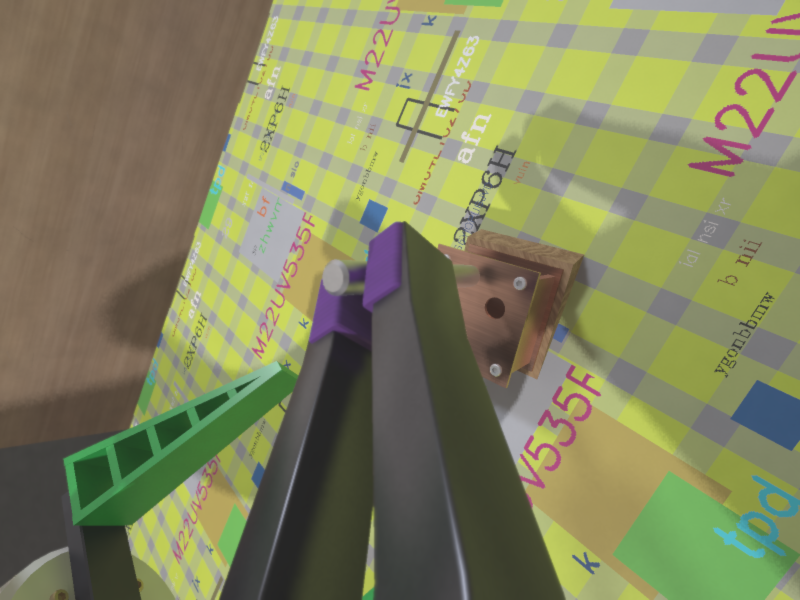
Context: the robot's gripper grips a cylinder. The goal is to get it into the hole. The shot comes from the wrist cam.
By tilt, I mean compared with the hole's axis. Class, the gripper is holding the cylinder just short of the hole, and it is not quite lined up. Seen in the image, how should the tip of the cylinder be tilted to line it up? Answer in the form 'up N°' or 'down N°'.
up 2°
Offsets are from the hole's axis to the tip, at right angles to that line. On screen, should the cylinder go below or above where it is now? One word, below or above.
below
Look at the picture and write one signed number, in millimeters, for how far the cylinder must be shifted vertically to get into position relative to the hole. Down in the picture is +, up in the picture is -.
+13.8 mm
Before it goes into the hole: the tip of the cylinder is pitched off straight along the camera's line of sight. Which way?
Away from the lens
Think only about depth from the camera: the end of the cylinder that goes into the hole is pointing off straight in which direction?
Away from the camera
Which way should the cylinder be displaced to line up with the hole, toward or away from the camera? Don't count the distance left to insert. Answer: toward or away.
toward
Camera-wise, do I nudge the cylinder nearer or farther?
nearer
